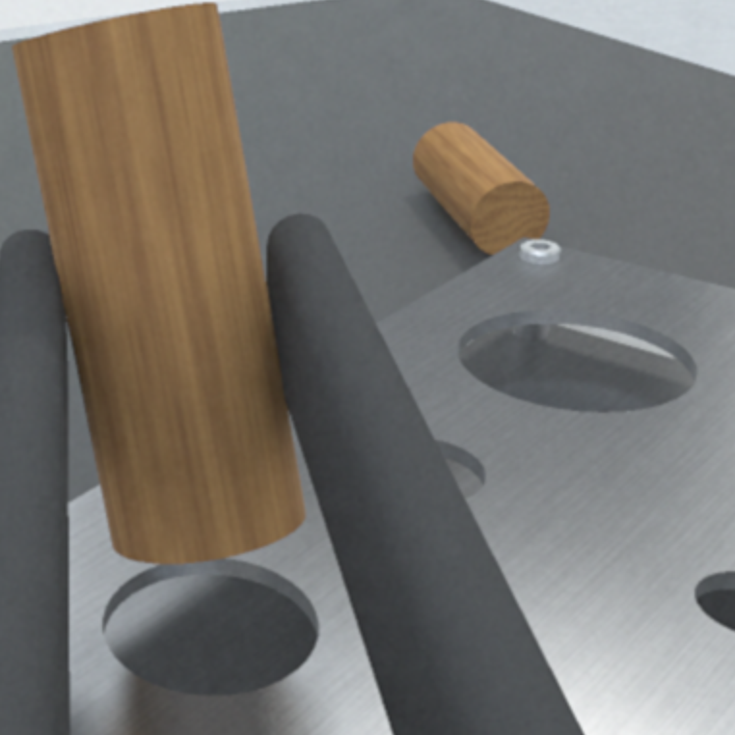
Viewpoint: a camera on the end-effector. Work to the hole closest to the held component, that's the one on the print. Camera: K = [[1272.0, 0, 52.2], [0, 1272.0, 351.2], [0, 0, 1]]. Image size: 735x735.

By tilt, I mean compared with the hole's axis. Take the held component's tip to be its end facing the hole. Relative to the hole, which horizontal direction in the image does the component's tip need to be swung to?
Left
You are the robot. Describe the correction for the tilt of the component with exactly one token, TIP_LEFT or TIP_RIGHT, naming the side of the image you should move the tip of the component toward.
TIP_LEFT
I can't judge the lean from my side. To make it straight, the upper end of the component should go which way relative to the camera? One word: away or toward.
toward
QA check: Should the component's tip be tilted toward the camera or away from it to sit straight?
The tip should be tilted 16° away from the camera.
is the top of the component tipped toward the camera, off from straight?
no
